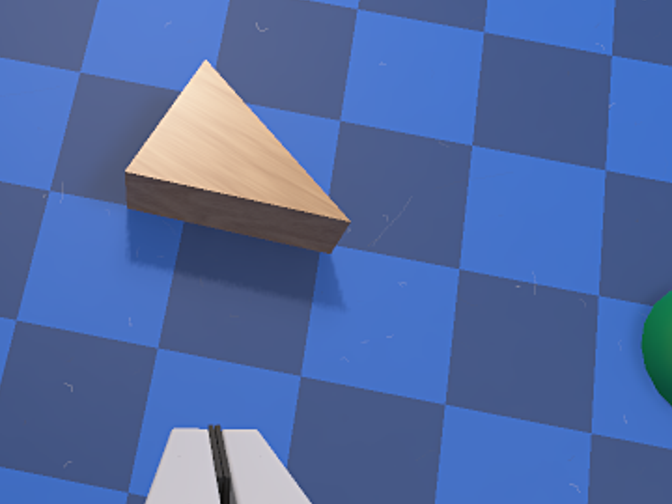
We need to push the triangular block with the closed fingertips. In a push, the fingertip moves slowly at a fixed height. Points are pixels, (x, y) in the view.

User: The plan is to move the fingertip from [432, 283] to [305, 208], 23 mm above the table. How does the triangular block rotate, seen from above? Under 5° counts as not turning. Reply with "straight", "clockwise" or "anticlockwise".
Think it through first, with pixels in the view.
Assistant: In the view, it goes mostly left.
The center of mass is at [222, 169]. Projected to the push's height, it's at [223, 162].
The push's line passes through the center of mass.
Pushing left, through the center of mass, slides it with almost no turn.
Answer: straight
